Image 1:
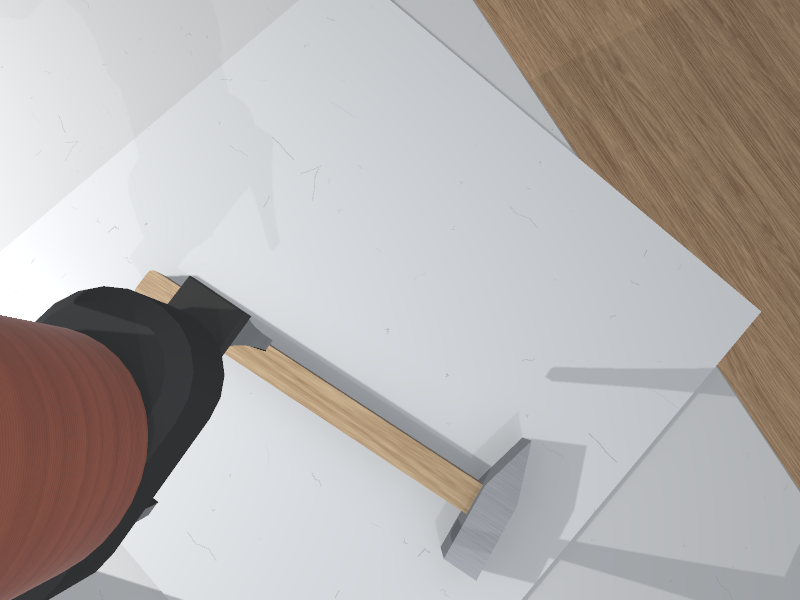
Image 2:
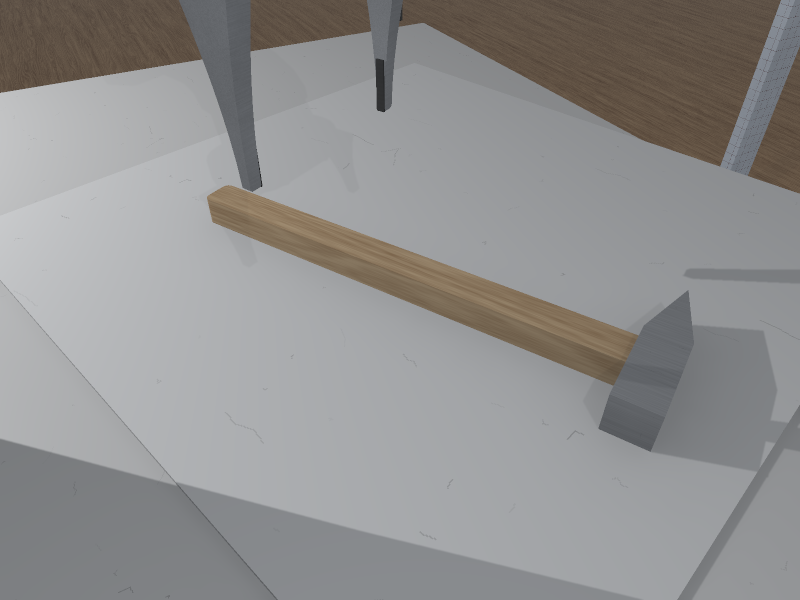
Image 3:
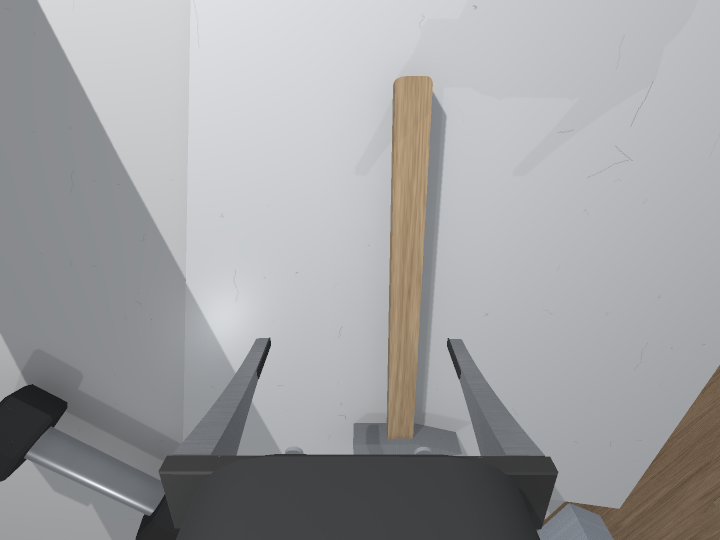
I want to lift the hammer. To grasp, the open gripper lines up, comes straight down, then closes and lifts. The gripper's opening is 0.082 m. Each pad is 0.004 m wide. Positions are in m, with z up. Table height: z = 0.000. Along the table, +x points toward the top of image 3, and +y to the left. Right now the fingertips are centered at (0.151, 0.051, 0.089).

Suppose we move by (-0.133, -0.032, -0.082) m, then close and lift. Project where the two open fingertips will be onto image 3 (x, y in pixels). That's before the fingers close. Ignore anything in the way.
(347, 422) and (450, 423)

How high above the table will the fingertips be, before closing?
0.007 m

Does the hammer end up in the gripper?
Yes

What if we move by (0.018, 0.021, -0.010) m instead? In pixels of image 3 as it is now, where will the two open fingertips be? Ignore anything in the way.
(227, 296) and (402, 296)

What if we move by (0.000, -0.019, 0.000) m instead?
(310, 341) and (486, 341)

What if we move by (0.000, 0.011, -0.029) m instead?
(262, 310) and (415, 311)

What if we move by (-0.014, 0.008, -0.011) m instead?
(262, 351) and (424, 352)
